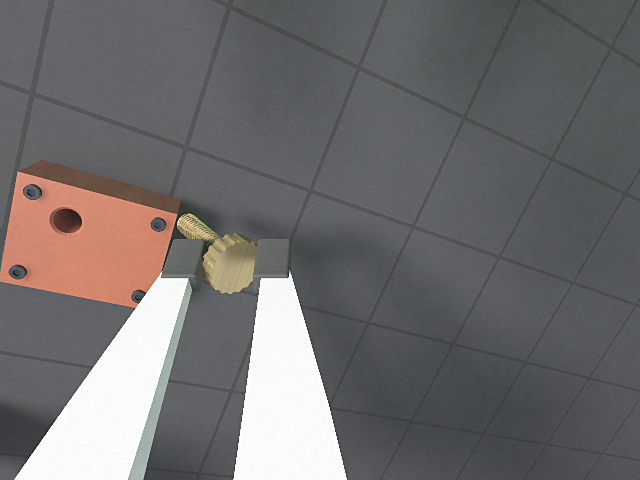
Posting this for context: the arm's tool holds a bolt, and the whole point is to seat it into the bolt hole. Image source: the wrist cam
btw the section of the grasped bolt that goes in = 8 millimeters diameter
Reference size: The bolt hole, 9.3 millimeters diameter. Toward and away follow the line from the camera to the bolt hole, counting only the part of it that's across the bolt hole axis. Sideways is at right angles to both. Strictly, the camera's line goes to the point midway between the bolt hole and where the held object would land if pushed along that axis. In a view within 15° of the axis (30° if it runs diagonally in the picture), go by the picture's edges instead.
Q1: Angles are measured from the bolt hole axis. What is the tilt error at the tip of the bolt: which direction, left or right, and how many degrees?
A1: Left, 29°
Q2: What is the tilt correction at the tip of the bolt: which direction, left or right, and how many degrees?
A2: Right, 29°
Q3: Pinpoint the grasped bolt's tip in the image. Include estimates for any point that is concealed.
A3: (186, 222)
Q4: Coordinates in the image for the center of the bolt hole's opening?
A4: (66, 221)
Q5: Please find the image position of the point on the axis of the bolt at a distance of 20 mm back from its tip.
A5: (213, 246)
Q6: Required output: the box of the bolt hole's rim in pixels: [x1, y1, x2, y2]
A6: [52, 209, 81, 233]
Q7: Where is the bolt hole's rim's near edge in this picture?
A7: (72, 211)
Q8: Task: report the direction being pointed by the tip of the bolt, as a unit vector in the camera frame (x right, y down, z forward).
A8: [-0.65, -0.43, 0.62]
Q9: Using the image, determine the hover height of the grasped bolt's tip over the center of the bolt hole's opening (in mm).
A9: 3.8
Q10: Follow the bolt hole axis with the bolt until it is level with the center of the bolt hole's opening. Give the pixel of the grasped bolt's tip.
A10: (187, 219)
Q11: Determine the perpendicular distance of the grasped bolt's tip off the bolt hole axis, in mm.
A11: 41.0
